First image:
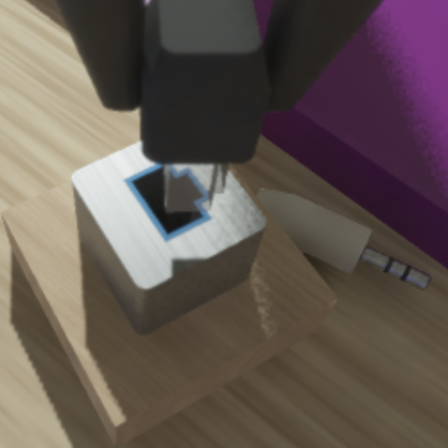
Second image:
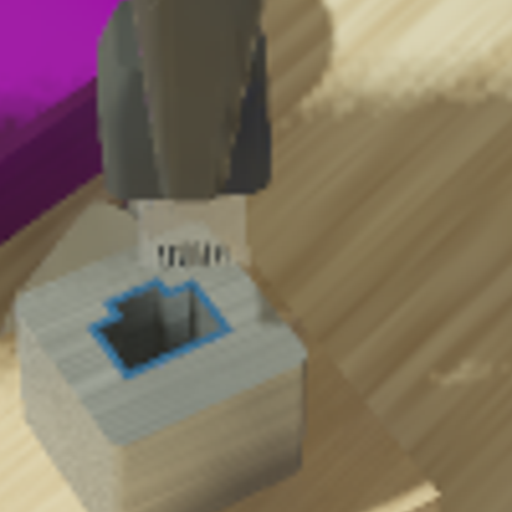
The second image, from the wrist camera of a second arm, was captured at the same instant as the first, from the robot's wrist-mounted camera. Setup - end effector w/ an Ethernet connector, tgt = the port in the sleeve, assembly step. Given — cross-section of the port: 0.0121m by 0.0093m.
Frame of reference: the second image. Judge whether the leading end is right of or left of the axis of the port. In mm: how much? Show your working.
Leading end at (194, 246), port at (160, 328)
Gap along the axis ≈ 11.4 mm
Pushed straight in, it lands at (194, 314)
Its miss has a component of 34.1 px right
Scale that way ≈ 8.86 px/mm
Offset = 34.1 / 8.86 = 3.8 mm
=> 3.8 mm right
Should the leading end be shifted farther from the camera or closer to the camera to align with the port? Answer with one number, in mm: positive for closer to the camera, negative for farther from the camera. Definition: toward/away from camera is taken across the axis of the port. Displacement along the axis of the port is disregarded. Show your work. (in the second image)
The second image: leading end at (194, 246), port at (160, 328)
The first image: leading end at (185, 180), port at (166, 198)
Let g be the gap along the axis, d the offset away from the second image's camera, and s the offset to the right in the second image
s ≈ 3.9 mm
In the second image it looks 9.0 mm out along the axis: 0.65 g + 0.76 d - 0.01 s = 9.0
In the first image it looks 2.5 mm across the axis (right is positive): 0.99 d + 0.11 s = 2.5
Solving: g = 11.5 mm, d = 2.1 mm
=> 2.1
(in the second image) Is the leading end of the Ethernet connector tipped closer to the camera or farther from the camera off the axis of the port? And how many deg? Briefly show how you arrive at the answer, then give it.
If it were straight, the Ethernet connector would be seen about 42° from end-on
It's seen about 43° from end-on
Its tail end leans 43 - 42 = 1° farther from the camera, so its leading end points closer to the camera
=> 1° closer
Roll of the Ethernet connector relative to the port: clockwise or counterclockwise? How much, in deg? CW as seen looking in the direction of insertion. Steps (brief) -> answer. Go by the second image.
Across its leading end, its midline runs from (141, 249) to (246, 243)
Matched to the port, that would run from (148, 267) to (239, 225)
So it's rolled about 29° clockwise
=> 29° clockwise
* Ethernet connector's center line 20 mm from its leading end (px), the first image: (197, 89)
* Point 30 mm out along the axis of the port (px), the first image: (177, 79)
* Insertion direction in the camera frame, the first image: [0.02, 0.58, 0.82]
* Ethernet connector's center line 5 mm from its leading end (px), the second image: (192, 215)
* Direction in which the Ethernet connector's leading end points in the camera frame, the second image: [0.04, 0.75, 0.66]
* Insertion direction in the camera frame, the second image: [-0.01, 0.75, 0.67]
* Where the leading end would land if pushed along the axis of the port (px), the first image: (180, 218)
